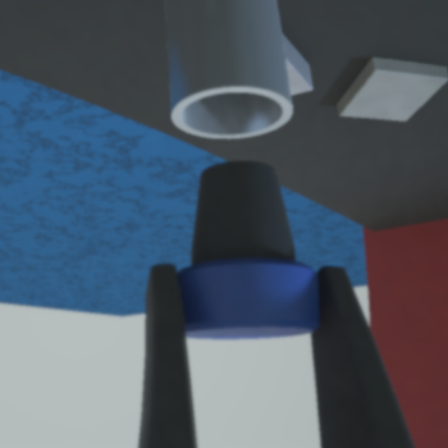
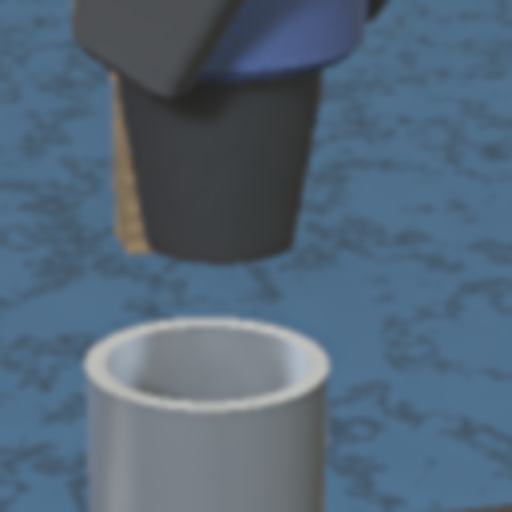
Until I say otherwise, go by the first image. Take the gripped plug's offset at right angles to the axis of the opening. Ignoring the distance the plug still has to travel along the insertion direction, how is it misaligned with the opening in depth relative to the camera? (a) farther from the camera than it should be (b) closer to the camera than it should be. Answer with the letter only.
b
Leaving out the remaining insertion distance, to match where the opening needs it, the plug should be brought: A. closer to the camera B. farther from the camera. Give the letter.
B
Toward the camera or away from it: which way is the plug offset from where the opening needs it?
Toward
